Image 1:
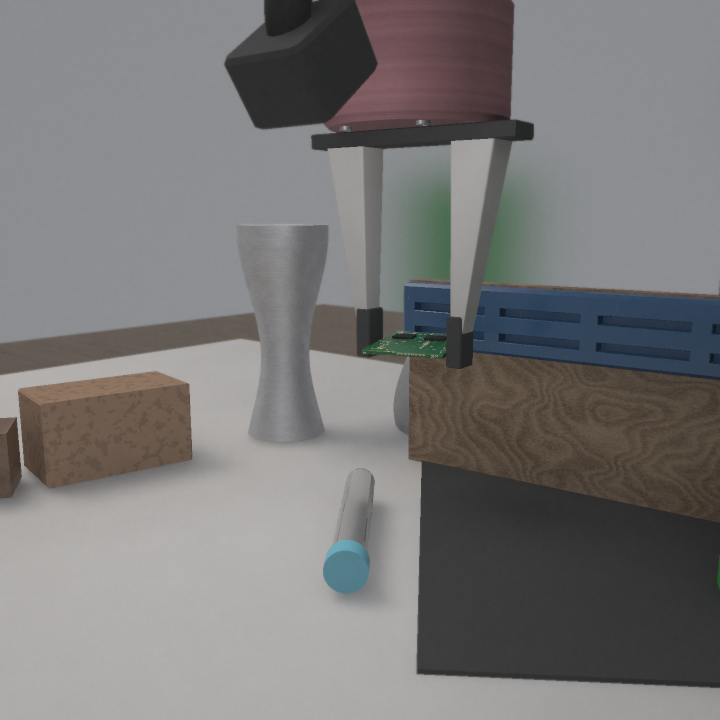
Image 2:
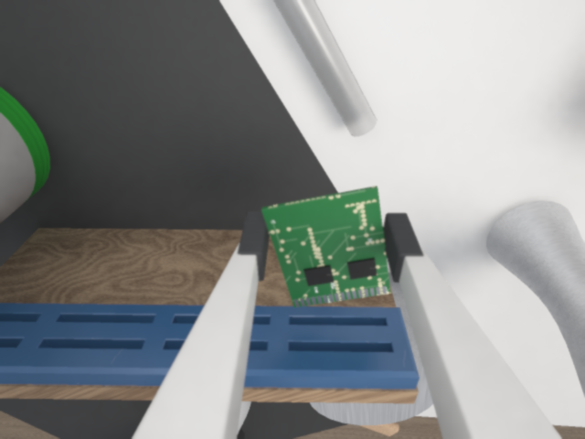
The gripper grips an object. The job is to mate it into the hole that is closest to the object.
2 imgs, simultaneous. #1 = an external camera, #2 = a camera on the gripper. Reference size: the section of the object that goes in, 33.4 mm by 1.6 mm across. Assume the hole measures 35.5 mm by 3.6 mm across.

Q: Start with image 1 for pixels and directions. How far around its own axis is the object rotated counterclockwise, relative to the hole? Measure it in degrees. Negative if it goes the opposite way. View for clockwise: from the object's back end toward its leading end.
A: 0
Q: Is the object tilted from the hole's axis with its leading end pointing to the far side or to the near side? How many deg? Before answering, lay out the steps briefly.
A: Leading end at (433, 334)
30 mm back along its center line: (410, 348)
If it were straight, that would be at (395, 343)
The difference has a component of 12.5 px to the near side
At about 2.06 px/mm, that's 12.5 / 2.06 = 6.1 mm
Its back end leans asin(6.1 / 30) = 12° that way, so its leading end points to the far side
Answer: Far side, 12°
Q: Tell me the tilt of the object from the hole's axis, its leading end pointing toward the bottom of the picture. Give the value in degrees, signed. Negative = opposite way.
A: -6
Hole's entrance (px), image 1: (448, 332)
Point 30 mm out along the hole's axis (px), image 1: (412, 341)
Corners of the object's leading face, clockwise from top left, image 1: (397, 330), (470, 334), (470, 338), (397, 334)
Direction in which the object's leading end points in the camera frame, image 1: [0.38, -0.22, 0.90]
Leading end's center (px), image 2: (341, 299)
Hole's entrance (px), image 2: (337, 320)
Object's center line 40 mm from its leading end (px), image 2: (319, 200)
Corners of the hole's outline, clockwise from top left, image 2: (289, 316), (385, 317), (387, 325), (289, 324)
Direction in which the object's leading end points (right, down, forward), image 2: [0.22, 0.81, 0.54]
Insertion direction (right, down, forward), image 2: [0.00, 0.81, 0.59]
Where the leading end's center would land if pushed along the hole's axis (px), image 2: (339, 322)
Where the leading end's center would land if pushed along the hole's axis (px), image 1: (447, 331)
